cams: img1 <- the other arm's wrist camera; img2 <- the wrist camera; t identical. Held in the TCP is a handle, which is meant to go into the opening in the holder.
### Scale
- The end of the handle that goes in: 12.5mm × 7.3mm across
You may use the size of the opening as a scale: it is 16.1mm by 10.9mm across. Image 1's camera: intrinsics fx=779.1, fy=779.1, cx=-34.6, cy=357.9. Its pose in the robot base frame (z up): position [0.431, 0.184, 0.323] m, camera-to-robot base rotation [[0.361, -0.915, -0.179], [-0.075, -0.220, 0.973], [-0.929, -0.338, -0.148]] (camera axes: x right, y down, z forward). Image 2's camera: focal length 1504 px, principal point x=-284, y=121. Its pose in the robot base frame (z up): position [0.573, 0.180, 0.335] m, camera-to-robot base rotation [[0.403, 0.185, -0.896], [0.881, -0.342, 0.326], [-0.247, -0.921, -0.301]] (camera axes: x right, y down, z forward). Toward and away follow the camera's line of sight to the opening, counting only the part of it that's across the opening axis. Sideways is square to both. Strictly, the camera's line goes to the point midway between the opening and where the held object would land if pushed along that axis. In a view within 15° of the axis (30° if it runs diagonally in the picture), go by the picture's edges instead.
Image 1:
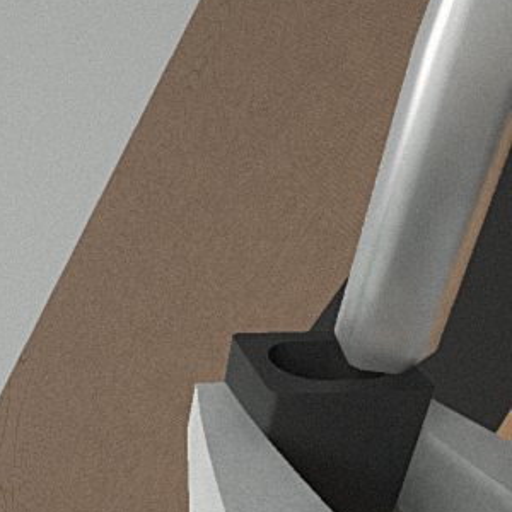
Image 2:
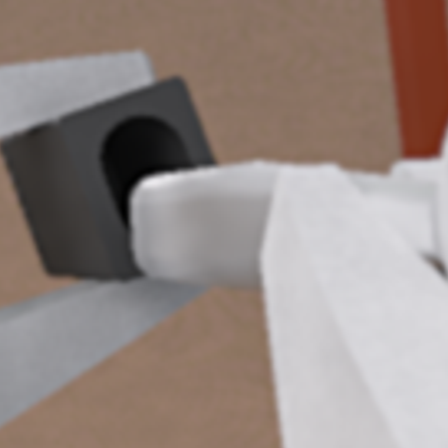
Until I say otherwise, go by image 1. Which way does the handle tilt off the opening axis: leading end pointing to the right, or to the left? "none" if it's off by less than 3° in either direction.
none

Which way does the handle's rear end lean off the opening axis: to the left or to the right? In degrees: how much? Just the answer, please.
Right, 1°

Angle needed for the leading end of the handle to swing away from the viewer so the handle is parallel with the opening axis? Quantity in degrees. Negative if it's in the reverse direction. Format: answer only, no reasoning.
-2

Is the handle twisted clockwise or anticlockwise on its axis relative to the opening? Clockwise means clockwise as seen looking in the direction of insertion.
Clockwise

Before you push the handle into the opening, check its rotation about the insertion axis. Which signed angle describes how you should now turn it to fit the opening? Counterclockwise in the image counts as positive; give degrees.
+17°
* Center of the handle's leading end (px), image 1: x=376, y=363
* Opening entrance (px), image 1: x=327, y=359
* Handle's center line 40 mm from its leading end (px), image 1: x=475, y=55
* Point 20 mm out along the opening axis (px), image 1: x=362, y=221
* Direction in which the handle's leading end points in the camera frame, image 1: [0.01, 0.84, 0.54]
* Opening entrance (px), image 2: x=150, y=178
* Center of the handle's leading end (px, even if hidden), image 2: x=155, y=228
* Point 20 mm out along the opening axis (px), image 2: x=204, y=169
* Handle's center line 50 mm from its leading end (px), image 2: x=294, y=227
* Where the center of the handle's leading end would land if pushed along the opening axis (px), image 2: x=154, y=228
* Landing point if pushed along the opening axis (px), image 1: x=376, y=365
